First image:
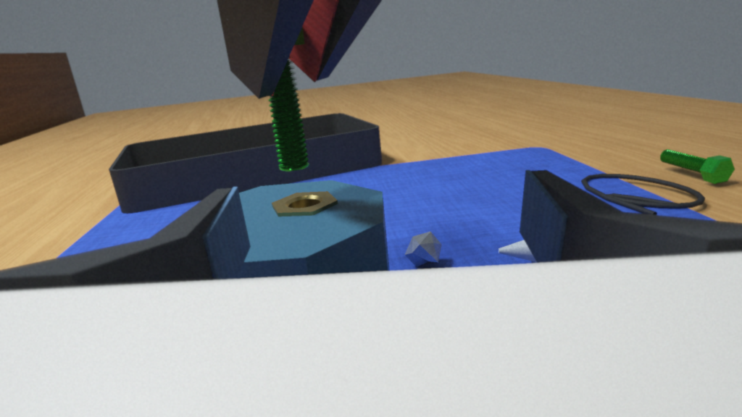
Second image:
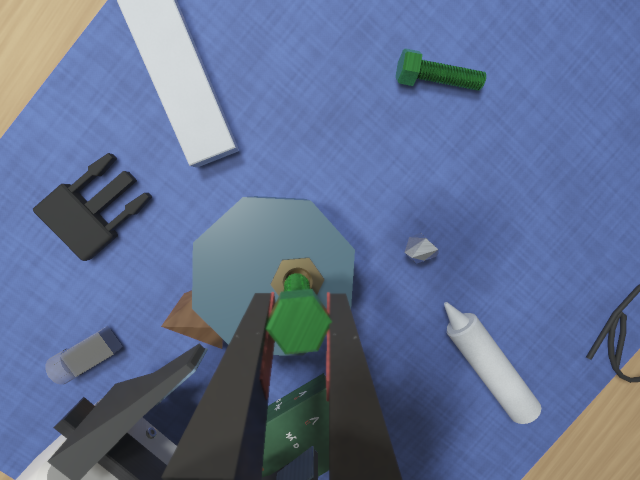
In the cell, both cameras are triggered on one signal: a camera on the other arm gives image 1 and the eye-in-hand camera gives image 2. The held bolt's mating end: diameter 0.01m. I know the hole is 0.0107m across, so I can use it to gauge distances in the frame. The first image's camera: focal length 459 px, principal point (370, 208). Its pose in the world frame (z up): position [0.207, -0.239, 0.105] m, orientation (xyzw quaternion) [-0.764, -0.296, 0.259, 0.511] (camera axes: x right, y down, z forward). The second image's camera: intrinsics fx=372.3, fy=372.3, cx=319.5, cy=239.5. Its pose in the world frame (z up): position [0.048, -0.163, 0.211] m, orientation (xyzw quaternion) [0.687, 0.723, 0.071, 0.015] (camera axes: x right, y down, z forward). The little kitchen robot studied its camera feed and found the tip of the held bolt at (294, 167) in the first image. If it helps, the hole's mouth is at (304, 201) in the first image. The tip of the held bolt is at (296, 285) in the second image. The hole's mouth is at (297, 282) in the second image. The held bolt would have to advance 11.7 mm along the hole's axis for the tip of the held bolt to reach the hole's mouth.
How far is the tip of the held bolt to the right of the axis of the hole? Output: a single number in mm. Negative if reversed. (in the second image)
-0.5
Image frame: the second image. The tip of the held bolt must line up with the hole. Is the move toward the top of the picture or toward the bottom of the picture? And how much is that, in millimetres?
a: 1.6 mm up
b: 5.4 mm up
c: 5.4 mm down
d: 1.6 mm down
d
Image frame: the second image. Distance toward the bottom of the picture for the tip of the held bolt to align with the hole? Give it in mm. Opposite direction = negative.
1.6
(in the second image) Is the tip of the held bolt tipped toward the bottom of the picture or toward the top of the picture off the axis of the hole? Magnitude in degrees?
0 deg
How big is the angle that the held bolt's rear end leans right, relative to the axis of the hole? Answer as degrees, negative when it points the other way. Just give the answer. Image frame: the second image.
0
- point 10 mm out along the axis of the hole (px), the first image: (299, 172)
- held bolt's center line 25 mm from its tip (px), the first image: (282, 88)
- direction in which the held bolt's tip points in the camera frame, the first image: [0.09, 0.93, 0.34]
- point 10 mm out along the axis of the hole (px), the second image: (298, 288)
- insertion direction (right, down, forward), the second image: [-0.08, -0.12, 0.99]
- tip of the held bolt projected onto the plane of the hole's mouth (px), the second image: (296, 278)
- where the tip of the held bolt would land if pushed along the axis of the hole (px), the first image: (299, 201)
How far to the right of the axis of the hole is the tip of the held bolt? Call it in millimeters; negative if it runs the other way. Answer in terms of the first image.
-1.4
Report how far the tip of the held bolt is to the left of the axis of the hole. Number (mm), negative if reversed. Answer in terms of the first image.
1.4
